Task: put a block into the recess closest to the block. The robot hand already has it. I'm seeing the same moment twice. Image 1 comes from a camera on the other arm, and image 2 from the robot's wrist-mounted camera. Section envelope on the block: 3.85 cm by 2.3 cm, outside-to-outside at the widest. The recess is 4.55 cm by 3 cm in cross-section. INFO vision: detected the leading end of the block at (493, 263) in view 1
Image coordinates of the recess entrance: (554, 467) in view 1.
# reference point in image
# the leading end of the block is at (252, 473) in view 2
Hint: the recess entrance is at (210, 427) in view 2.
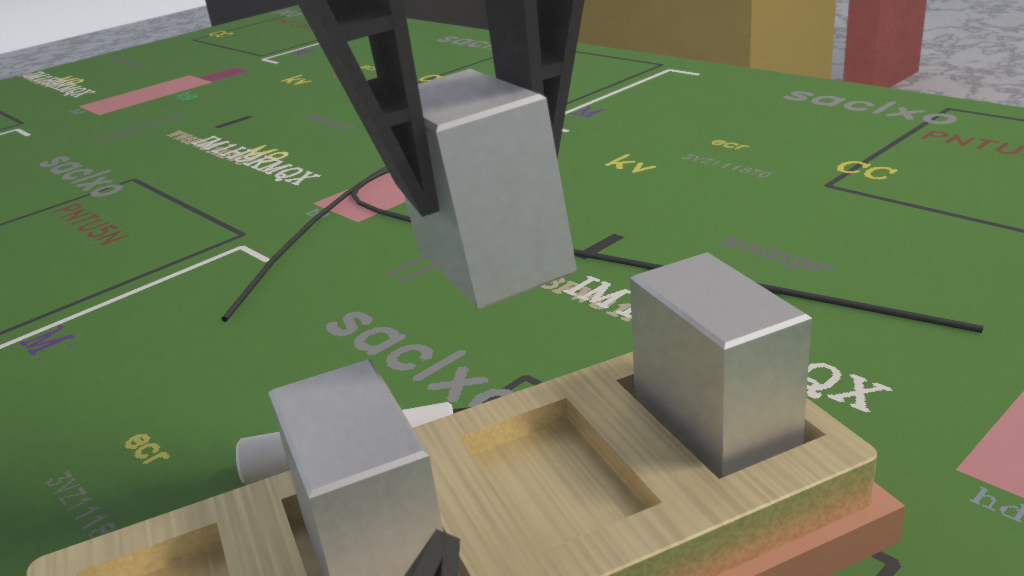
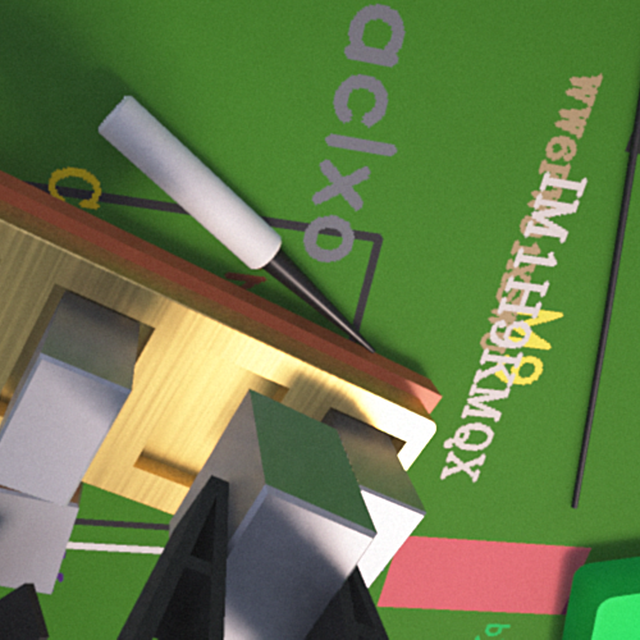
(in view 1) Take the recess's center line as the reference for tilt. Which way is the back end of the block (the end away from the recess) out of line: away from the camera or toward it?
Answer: Away from the camera

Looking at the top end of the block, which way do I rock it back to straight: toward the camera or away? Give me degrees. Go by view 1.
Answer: Toward the camera, 2.4°

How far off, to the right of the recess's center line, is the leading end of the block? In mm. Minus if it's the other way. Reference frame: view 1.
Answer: -9

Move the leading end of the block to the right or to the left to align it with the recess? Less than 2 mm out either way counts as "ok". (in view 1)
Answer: Right

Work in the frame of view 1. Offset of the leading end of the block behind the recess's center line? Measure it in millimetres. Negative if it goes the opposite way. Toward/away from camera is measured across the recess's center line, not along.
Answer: 17

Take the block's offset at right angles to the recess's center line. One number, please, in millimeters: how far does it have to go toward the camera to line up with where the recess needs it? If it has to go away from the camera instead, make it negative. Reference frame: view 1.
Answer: +17 mm

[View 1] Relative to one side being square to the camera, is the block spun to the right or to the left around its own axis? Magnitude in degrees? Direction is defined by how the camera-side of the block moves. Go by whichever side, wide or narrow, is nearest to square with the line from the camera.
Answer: Right, 17.8°

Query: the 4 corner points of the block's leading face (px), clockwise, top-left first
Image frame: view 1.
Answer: (424, 253), (503, 225), (571, 274), (481, 308)

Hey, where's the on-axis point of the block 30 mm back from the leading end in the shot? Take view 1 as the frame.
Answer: (465, 136)

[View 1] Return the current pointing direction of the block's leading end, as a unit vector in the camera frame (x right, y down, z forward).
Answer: [0.19, 0.88, 0.44]

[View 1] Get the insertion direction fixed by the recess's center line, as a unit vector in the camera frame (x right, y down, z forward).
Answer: [0.10, 0.87, 0.48]

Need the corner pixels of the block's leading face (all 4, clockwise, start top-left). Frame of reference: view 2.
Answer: (250, 391), (330, 429), (253, 549), (175, 517)

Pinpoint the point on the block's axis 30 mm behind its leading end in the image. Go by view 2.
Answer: (264, 560)

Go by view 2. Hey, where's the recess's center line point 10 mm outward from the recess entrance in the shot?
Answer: (212, 447)

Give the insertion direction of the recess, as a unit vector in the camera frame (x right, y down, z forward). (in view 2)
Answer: [-0.11, -0.39, 0.91]

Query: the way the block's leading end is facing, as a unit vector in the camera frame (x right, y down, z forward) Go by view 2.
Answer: [-0.09, -0.30, 0.95]

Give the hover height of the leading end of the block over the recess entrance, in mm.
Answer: 46 mm

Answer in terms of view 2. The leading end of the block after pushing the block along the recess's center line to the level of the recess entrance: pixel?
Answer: (236, 376)

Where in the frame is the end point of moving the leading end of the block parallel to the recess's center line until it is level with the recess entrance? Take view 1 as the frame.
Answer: (513, 425)
